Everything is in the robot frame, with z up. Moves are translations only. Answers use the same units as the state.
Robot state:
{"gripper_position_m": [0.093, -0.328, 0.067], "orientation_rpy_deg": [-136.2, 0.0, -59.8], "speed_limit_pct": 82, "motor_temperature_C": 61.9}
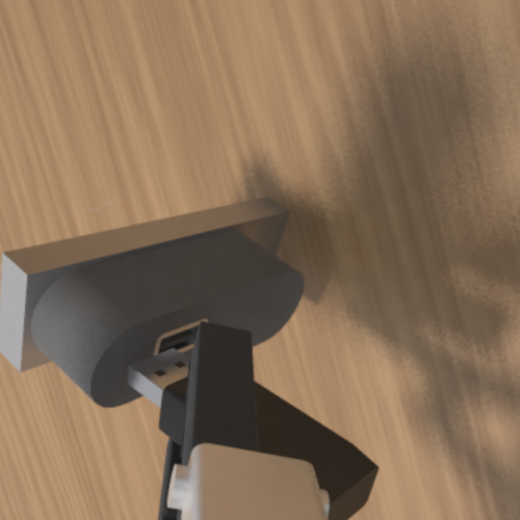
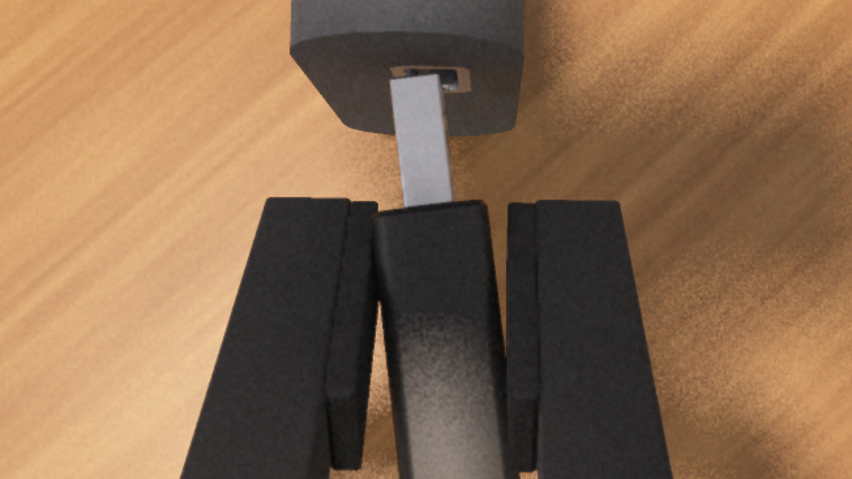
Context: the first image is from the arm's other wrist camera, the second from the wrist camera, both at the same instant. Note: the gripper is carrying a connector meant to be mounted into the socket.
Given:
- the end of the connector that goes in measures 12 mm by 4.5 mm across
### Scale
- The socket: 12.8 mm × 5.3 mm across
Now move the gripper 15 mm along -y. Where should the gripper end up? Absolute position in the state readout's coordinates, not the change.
[0.093, -0.343, 0.067]

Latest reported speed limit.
82%
